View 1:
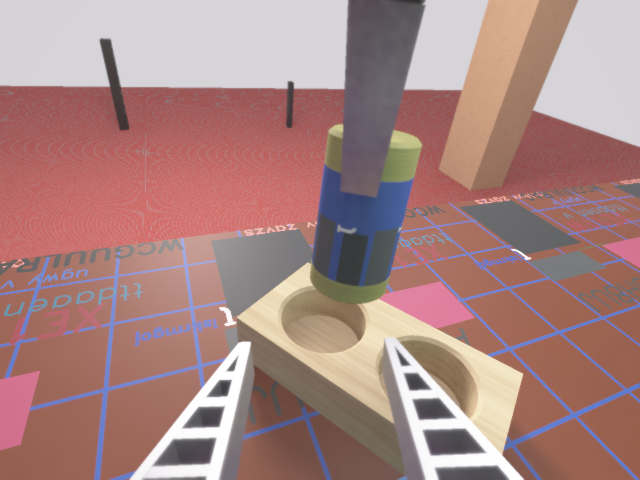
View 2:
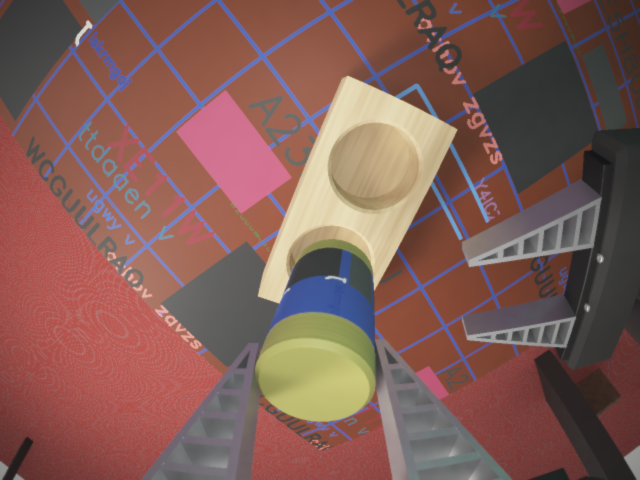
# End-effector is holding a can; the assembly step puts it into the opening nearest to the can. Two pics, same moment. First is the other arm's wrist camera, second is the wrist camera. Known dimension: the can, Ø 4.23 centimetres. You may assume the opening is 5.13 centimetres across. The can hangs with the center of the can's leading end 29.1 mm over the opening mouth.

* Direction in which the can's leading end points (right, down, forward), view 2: [0.12, -0.42, 0.90]
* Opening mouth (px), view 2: [330, 265]
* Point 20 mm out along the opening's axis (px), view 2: [332, 281]
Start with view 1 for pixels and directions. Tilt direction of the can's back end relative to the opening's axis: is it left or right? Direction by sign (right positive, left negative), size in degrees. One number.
1
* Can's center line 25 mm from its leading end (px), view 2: [329, 299]
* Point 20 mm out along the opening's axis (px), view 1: [327, 291]
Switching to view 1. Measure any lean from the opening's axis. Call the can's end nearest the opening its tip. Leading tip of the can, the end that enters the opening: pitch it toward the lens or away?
Away
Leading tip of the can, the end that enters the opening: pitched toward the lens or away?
Toward the lens
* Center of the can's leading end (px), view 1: [347, 282]
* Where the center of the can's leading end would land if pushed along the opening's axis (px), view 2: [330, 250]
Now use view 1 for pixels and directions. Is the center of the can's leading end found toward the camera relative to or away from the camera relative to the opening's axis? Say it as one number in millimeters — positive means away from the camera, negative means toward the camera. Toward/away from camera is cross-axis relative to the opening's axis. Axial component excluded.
-1
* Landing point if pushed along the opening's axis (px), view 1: [341, 319]
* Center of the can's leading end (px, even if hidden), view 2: [333, 274]
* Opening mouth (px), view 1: [324, 316]
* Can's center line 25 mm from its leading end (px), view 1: [355, 242]
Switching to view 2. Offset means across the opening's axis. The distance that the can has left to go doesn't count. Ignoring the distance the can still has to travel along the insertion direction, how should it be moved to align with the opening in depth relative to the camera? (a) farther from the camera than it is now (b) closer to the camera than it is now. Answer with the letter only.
a
